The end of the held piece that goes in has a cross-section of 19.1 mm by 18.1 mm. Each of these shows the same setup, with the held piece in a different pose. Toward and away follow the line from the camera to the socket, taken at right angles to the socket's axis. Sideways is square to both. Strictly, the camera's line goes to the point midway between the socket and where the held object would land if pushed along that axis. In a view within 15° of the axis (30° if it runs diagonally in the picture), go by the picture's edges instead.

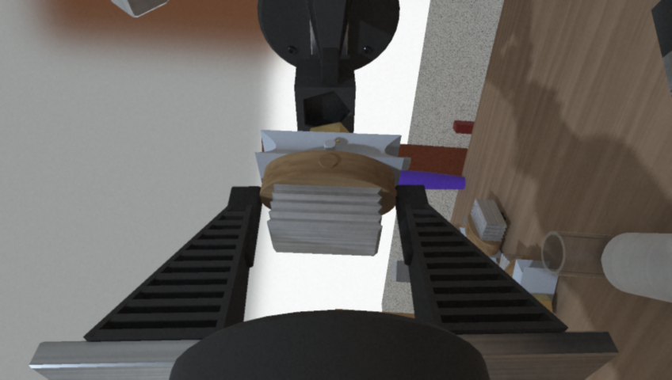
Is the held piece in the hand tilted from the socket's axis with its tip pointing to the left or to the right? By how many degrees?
3.6° right

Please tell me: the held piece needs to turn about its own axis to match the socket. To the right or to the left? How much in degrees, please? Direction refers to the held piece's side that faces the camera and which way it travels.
0.0°

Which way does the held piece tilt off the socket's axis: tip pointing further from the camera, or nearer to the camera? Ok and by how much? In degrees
6.2° nearer

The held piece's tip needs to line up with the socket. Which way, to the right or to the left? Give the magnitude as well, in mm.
3 mm left

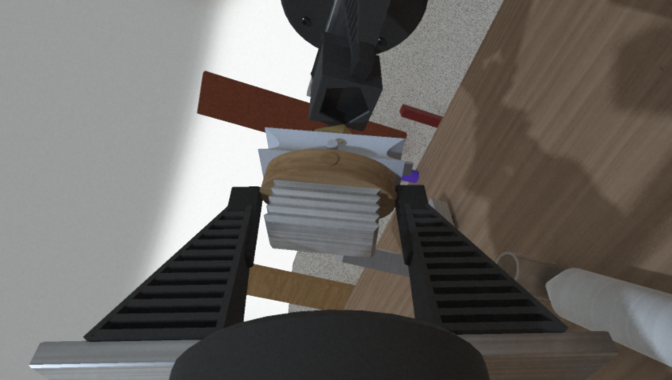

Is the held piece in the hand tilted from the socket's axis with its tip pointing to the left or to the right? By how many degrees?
5.6° right

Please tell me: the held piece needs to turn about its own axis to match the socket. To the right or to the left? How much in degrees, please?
15.1° right

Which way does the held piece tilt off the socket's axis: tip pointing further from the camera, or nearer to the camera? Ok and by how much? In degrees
2.6° further

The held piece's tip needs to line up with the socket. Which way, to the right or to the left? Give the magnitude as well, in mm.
3 mm right

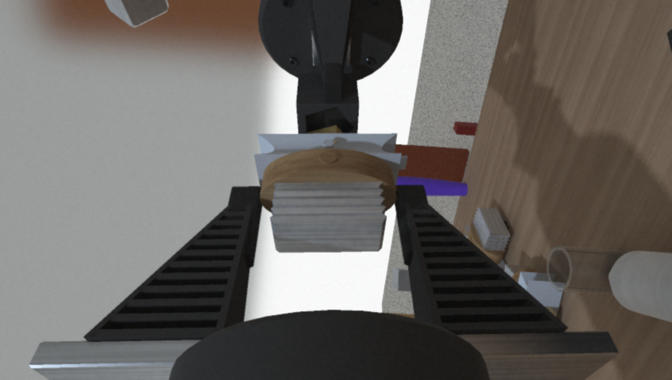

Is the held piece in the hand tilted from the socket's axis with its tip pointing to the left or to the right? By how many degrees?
0.0°

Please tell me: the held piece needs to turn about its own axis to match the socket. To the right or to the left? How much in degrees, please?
0.0°

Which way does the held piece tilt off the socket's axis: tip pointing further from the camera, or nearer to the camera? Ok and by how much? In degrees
0.0°

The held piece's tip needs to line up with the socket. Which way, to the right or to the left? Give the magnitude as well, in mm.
0 mm

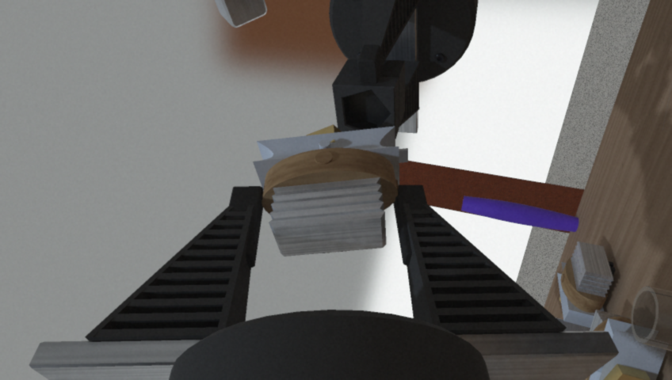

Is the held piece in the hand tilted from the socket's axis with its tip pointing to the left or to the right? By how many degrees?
17.6° left

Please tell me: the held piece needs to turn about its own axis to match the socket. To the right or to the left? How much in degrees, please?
0.4° left

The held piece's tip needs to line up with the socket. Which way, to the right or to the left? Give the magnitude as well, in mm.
7 mm right

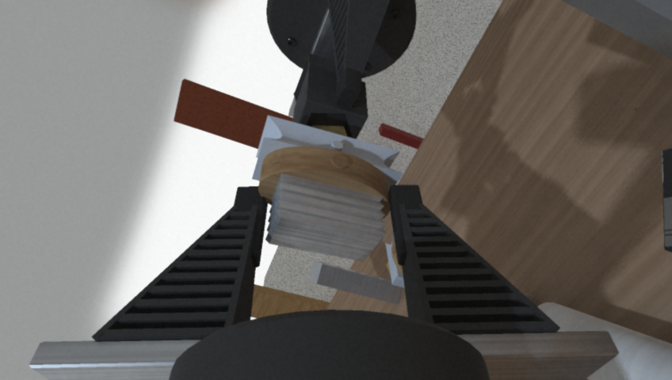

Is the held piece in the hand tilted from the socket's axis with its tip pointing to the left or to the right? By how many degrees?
0.0°

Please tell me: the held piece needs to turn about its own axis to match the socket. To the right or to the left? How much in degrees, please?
0.0°

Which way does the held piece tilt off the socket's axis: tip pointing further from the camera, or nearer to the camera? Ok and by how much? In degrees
0.1° nearer

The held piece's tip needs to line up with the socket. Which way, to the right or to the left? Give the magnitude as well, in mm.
0 mm

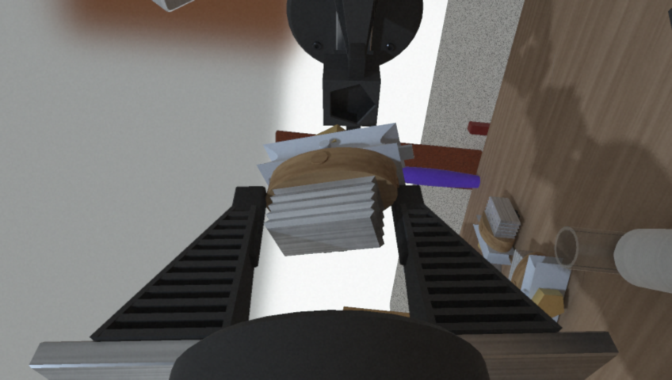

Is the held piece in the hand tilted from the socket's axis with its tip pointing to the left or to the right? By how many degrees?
3.6° right

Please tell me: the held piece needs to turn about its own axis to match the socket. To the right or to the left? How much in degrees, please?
16.0° right

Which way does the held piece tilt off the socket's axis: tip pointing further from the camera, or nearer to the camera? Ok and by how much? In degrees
0.2° nearer

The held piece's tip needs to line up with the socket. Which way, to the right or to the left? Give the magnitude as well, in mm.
6 mm right

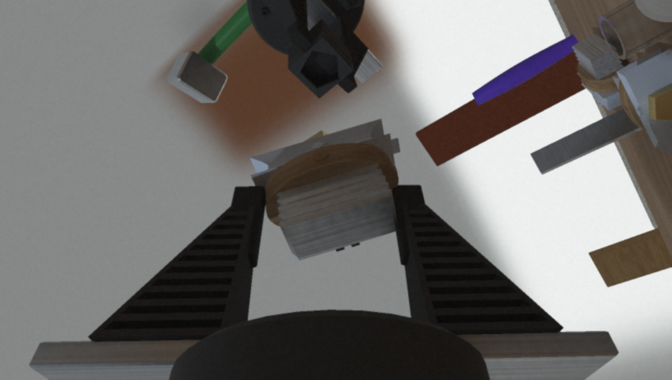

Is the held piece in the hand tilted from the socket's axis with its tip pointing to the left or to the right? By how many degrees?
6.5° left

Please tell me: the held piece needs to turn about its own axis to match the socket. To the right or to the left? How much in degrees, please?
28.5° left

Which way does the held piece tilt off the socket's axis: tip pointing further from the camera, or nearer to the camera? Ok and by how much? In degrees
5.4° further

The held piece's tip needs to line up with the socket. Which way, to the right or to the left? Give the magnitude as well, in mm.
4 mm right

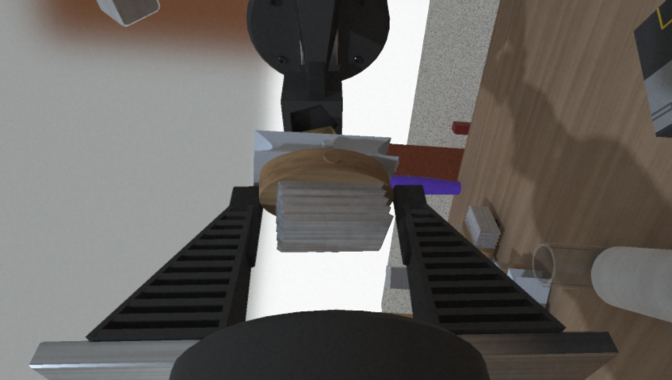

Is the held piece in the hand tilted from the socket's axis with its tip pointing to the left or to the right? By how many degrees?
6.6° left

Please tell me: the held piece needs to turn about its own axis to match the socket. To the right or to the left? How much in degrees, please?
9.2° left

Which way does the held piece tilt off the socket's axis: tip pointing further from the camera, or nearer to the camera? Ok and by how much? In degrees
0.7° further

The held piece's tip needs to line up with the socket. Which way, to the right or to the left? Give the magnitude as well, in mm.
3 mm left
